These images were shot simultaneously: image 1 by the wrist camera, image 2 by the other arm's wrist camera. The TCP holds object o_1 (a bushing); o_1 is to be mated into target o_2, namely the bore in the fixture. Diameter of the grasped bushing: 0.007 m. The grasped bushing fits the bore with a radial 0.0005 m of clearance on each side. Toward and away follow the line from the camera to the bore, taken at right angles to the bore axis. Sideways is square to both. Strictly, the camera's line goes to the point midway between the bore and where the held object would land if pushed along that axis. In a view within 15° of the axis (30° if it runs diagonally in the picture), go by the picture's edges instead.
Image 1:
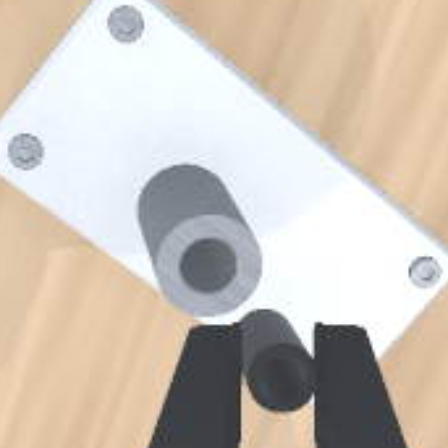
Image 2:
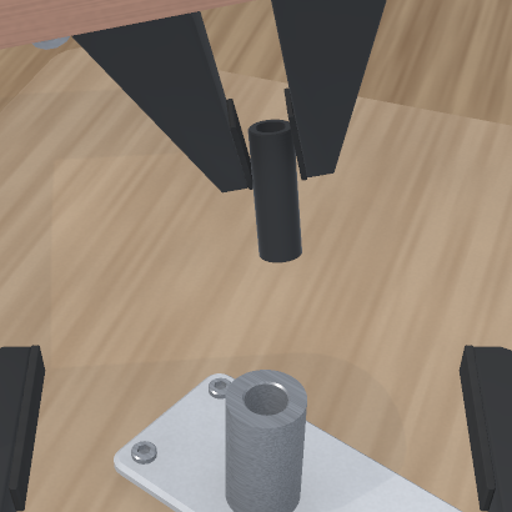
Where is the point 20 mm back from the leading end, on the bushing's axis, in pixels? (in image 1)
(281, 376)
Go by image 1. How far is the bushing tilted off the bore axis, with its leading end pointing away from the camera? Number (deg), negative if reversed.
13
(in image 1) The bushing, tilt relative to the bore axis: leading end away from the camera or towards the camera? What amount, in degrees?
away, 13°
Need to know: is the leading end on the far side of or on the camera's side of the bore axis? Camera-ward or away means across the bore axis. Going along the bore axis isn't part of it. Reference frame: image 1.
camera's side
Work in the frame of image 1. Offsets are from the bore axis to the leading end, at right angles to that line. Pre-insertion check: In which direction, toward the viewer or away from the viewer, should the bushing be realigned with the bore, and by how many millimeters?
Away from the viewer, 1.3 mm
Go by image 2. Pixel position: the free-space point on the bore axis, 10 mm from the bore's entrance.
(267, 357)
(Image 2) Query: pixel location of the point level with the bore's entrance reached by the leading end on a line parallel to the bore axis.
(274, 389)
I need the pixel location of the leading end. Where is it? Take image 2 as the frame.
(280, 253)
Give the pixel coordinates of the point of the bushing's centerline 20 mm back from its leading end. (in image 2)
(271, 134)
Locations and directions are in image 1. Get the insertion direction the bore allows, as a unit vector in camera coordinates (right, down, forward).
[-0.20, -0.40, 0.90]
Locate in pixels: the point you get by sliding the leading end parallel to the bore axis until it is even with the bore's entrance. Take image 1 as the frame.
(220, 251)
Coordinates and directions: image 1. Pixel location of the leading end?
(263, 338)
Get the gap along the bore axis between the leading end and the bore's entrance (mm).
31.3 mm
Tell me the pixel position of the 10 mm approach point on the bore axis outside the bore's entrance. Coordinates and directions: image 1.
(220, 292)
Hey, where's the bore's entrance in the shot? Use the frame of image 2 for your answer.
(266, 398)
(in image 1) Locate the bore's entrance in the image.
(209, 266)
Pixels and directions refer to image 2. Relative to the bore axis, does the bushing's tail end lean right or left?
left
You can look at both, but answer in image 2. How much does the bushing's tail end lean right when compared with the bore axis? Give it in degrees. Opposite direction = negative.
-6
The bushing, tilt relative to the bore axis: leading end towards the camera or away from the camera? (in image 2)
towards
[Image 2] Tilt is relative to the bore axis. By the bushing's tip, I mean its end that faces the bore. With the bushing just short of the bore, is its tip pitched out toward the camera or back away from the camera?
Out toward the camera
